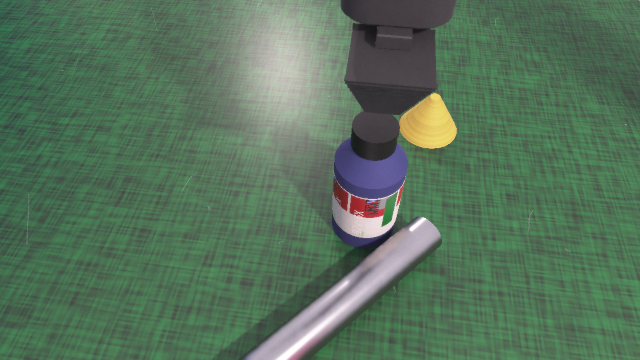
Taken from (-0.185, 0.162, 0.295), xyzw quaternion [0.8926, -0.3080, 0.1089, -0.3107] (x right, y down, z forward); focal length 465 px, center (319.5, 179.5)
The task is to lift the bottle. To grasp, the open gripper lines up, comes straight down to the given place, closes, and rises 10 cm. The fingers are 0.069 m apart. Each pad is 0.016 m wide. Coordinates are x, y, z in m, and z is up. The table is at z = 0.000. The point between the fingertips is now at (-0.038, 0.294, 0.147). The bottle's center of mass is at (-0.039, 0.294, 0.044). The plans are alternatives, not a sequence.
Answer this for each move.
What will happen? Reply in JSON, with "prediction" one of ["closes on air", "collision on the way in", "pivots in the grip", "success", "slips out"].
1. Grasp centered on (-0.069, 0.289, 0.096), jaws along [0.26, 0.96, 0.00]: {"prediction": "closes on air"}
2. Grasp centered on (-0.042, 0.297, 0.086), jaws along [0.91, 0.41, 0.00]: {"prediction": "success"}
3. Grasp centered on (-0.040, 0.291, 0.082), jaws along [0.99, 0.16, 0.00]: {"prediction": "success"}
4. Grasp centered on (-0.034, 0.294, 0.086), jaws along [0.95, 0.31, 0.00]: {"prediction": "success"}
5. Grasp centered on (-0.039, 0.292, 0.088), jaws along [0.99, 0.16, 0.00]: {"prediction": "success"}
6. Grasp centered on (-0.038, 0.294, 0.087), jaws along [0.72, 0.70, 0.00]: {"prediction": "success"}
